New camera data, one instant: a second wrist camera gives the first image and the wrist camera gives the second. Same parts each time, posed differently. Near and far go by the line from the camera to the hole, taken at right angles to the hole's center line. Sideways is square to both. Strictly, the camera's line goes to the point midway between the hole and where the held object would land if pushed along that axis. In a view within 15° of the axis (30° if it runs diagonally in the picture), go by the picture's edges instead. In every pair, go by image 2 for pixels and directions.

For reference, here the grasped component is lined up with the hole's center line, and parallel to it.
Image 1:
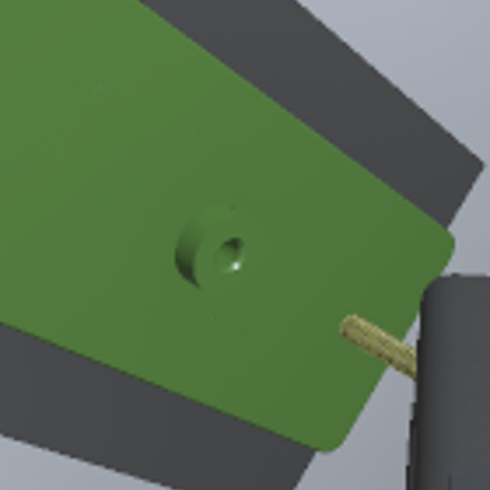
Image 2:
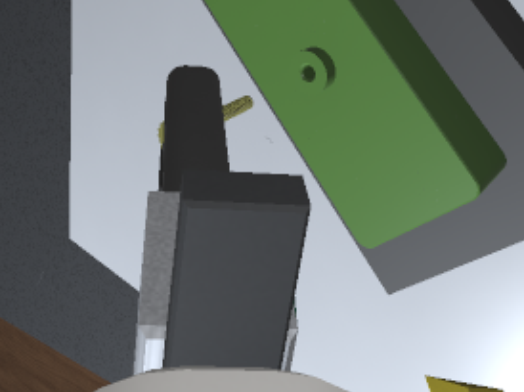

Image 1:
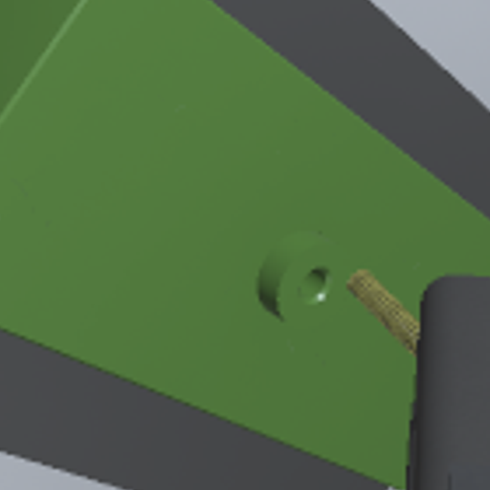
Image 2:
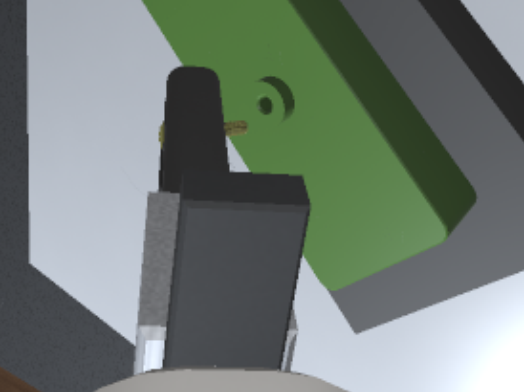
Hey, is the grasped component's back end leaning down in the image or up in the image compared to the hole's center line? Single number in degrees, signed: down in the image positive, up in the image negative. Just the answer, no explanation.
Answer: -12.2

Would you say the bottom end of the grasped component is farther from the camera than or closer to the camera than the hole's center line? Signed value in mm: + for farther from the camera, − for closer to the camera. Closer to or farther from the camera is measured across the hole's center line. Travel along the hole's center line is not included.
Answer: +3.6

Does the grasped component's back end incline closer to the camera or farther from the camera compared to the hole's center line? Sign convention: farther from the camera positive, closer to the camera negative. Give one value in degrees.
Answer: -11.2

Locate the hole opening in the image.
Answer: (264, 104)

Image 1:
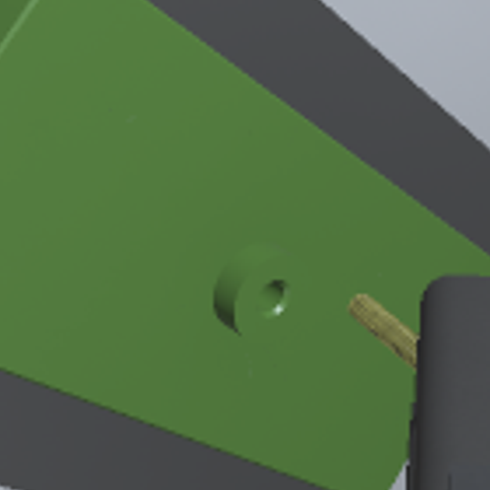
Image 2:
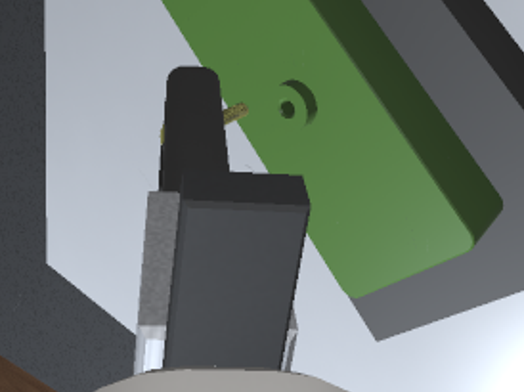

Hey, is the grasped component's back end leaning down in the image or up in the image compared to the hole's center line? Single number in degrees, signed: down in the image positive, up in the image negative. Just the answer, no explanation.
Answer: -1.8

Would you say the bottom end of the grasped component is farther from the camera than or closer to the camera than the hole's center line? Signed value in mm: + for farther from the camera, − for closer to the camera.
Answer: +6.1

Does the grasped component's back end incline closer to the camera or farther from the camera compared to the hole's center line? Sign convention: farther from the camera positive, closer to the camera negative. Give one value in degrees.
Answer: -7.2

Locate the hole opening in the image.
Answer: (286, 108)

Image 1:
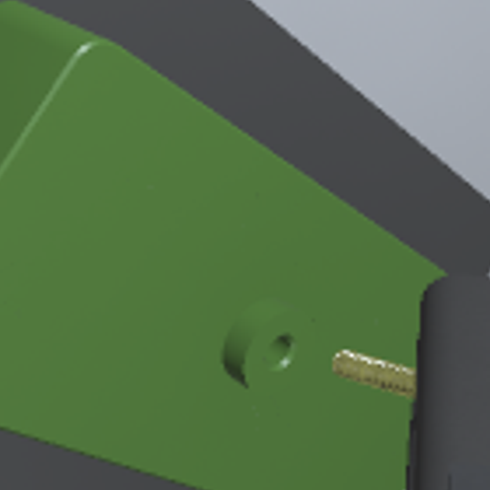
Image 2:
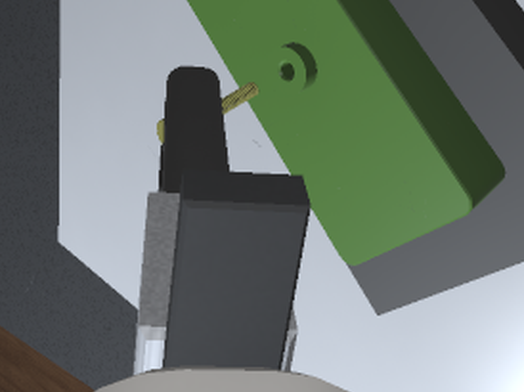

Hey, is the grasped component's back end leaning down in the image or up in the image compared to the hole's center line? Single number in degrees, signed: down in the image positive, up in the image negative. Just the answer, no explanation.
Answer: +6.1

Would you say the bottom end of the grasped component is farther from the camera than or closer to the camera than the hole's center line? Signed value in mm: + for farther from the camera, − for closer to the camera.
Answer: +3.1

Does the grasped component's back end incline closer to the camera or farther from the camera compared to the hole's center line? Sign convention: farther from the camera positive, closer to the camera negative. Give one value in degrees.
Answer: +9.0

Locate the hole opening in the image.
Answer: (286, 70)

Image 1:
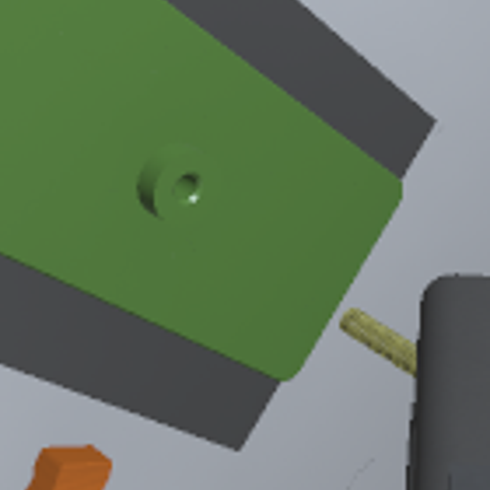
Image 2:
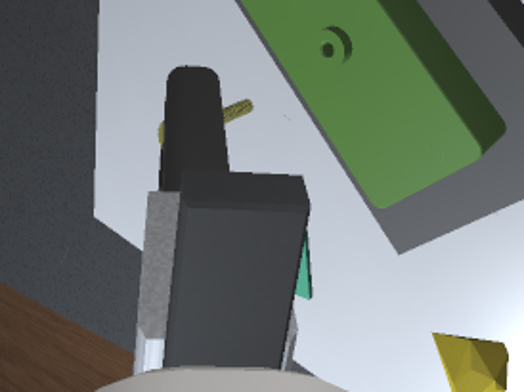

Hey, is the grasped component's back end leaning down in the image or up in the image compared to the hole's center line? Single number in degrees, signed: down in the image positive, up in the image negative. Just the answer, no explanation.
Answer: -1.7

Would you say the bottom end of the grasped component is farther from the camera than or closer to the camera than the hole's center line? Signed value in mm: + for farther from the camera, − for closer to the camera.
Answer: -6.5

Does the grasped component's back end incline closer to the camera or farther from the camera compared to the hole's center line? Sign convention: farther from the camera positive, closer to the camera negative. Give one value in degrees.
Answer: -1.6

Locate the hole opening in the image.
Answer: (326, 49)
